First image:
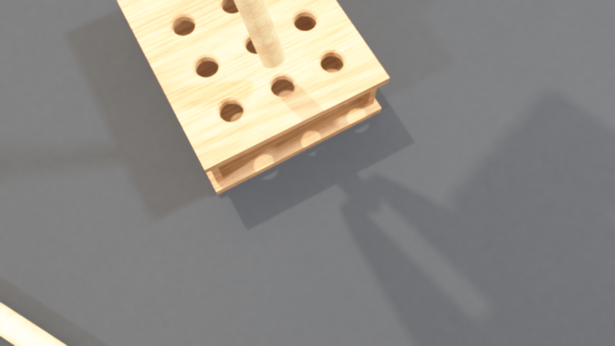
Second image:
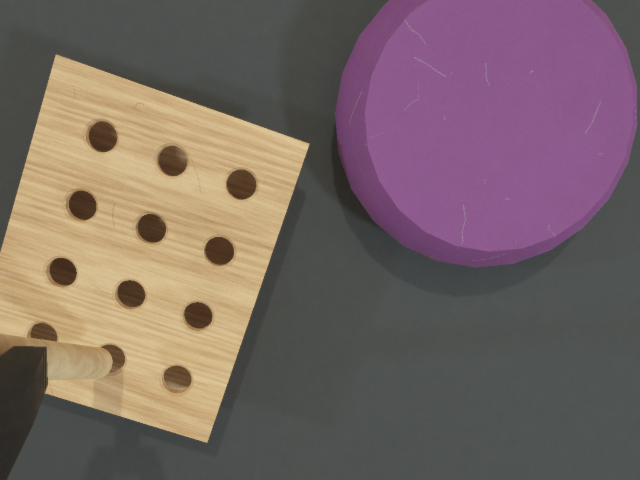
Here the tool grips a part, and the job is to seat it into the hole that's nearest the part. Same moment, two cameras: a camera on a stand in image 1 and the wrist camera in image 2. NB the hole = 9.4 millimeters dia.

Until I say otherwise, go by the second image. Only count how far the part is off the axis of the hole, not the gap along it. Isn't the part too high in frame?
Yes

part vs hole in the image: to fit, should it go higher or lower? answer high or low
low

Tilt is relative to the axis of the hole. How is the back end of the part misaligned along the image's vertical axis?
Tilted up

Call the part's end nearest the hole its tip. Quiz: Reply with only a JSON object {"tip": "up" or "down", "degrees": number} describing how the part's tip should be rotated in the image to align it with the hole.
{"tip": "up", "degrees": 21}

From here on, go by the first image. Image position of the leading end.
(273, 59)

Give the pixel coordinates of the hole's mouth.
(282, 85)

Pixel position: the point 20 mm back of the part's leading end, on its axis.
(255, 15)

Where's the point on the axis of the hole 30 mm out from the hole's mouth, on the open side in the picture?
(277, 39)

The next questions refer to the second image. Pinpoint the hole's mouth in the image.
(109, 359)

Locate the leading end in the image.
(96, 363)

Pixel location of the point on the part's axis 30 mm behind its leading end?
(61, 361)

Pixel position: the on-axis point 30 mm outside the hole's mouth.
(76, 397)

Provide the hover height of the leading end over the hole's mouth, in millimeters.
13.5 mm

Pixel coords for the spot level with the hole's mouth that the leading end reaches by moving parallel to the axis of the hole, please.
(110, 348)

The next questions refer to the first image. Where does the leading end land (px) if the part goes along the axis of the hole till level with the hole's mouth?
(276, 78)
